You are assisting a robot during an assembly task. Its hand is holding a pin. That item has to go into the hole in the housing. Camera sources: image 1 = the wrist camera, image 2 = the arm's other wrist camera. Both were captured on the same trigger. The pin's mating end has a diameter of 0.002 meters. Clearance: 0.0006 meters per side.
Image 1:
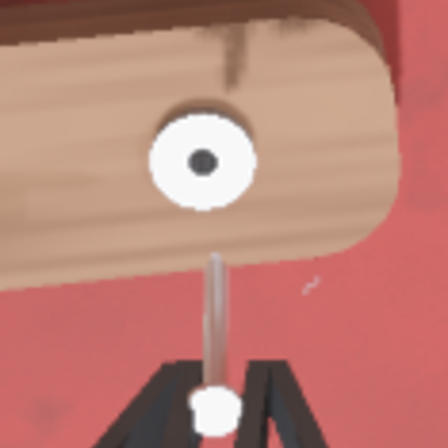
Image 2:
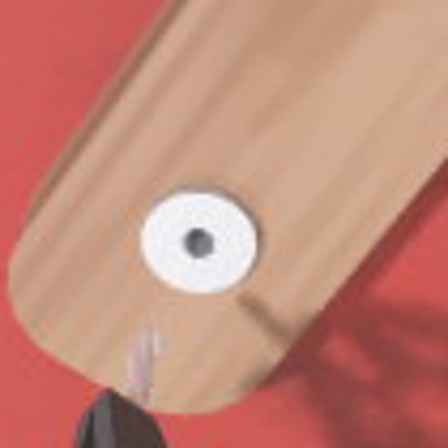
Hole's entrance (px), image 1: [202, 162]
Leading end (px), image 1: [216, 253]
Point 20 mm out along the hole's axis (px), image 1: [200, 257]
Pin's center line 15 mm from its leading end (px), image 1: [215, 336]
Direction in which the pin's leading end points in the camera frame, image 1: [-0.08, -0.42, 0.90]
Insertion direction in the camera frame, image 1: [-0.08, -0.42, 0.90]
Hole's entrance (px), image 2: [198, 243]
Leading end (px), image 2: [150, 323]
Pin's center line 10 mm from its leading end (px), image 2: [136, 391]
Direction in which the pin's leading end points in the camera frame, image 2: [0.05, -0.48, 0.87]
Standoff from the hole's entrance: 14 mm
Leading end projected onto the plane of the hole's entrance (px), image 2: [167, 236]
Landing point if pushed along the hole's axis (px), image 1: [216, 185]
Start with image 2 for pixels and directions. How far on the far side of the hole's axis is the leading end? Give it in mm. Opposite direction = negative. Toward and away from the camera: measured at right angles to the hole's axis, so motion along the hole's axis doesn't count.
0
